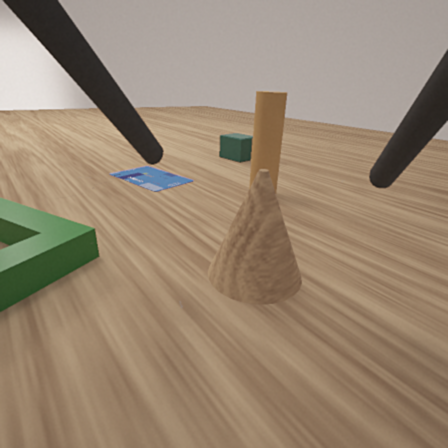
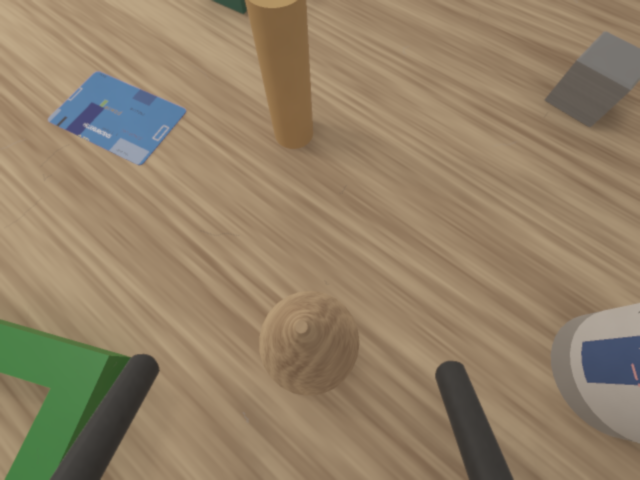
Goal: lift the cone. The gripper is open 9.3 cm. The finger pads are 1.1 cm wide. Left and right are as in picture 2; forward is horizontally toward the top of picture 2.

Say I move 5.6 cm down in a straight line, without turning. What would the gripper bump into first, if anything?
Nothing
